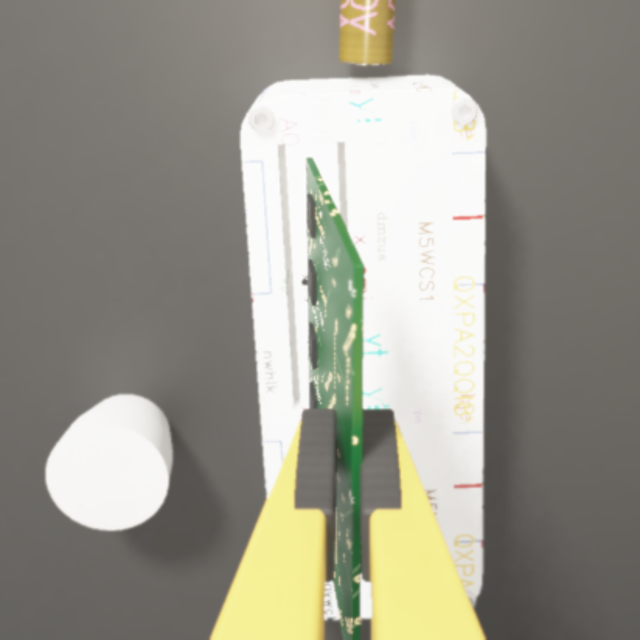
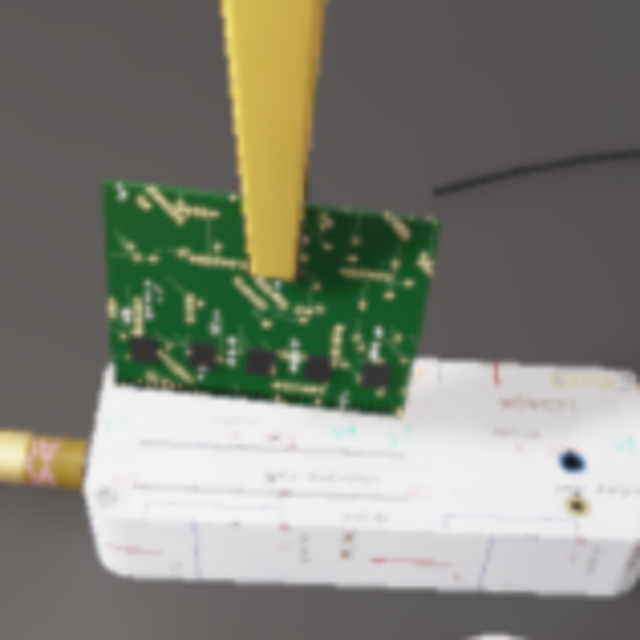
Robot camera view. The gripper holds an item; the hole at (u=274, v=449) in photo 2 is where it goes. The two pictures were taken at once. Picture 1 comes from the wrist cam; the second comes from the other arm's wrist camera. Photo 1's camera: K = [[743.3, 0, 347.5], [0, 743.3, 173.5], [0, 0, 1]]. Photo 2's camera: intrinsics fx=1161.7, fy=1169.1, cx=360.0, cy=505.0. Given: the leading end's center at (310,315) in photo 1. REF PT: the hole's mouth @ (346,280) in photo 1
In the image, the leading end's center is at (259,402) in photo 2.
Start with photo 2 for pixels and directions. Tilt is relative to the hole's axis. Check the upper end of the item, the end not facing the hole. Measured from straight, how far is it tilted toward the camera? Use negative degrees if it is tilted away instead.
-8°

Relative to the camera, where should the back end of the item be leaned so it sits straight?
Toward the camera

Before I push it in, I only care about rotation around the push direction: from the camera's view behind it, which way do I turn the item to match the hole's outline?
Counterclockwise

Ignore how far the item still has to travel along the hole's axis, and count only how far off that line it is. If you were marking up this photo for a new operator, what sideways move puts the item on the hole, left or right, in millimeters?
Right, 3.9 mm

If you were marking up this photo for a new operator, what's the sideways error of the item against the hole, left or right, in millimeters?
Left, 3.9 mm

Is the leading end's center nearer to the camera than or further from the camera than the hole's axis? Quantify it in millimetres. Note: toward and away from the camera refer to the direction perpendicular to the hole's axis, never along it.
Nearer, 8.1 mm

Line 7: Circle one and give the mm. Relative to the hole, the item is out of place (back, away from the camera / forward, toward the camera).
Forward, toward the camera, 8.1 mm

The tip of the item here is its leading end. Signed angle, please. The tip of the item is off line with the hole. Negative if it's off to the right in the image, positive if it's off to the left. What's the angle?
3°

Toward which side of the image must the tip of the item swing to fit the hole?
Right

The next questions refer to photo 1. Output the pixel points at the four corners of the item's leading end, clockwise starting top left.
(305,164), (313,163), (315,450), (308,451)

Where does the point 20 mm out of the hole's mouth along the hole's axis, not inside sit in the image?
(348,312)

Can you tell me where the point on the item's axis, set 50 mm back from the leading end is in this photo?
(349,462)

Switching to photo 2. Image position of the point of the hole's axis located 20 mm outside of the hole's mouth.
(274,400)

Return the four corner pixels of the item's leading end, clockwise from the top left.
(119,384), (398,415), (398,419), (118,389)

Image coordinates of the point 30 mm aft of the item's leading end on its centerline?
(266,303)

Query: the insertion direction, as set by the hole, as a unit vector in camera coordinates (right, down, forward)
[-0.06, 0.59, 0.81]

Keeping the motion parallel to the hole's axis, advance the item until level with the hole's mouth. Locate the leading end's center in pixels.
(260,472)

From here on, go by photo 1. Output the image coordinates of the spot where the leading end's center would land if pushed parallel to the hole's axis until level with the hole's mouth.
(313,268)

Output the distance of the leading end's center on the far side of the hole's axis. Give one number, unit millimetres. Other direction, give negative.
-3.0

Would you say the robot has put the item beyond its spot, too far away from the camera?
No

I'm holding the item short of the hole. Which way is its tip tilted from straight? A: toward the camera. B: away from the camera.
A

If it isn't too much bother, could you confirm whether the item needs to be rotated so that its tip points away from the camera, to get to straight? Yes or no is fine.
Yes
